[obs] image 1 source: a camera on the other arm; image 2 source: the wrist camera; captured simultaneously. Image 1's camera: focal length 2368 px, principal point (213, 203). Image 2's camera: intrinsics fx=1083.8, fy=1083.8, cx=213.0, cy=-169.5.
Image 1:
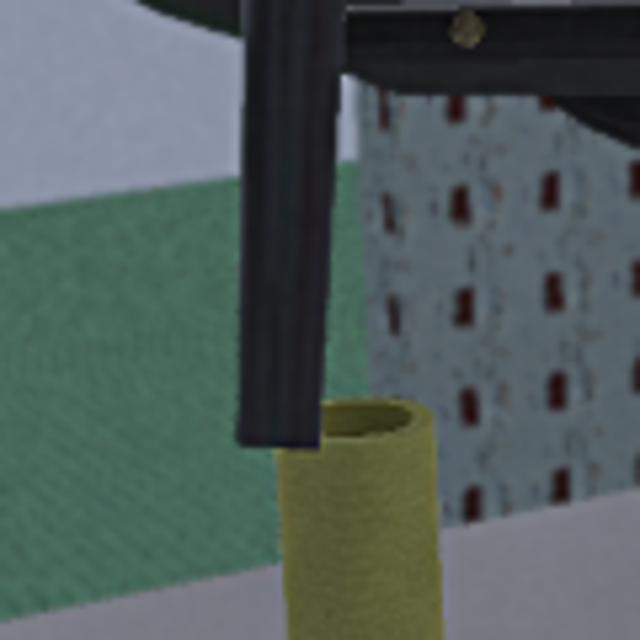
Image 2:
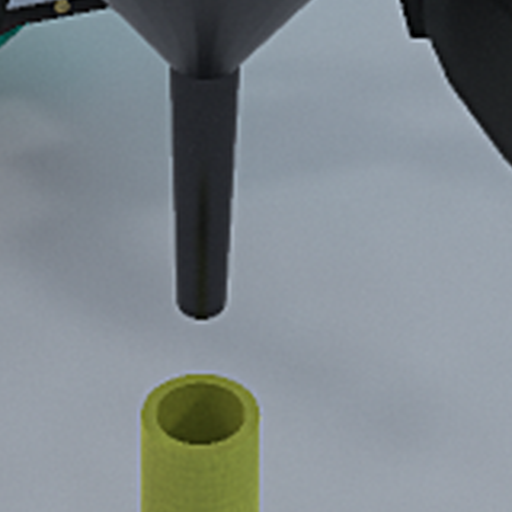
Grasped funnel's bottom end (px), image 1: (278, 447)
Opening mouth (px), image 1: (353, 419)
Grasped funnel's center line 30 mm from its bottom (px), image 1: (289, 134)
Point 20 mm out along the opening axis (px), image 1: (344, 230)
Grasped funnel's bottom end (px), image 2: (201, 298)
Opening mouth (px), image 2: (200, 412)
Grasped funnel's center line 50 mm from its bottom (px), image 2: (205, 43)
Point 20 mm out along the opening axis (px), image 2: (201, 282)
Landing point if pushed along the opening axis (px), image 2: (201, 319)
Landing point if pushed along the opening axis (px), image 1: (280, 483)

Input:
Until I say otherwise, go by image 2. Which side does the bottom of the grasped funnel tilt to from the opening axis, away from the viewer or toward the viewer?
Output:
Away

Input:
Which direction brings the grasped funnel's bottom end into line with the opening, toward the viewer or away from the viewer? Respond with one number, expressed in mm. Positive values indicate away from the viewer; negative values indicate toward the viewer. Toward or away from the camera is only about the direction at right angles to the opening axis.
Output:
-21.8

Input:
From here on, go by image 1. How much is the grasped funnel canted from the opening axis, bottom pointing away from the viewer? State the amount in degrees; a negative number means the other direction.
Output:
-15

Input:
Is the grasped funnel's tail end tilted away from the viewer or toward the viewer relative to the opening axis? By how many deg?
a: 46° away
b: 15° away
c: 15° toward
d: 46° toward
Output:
b
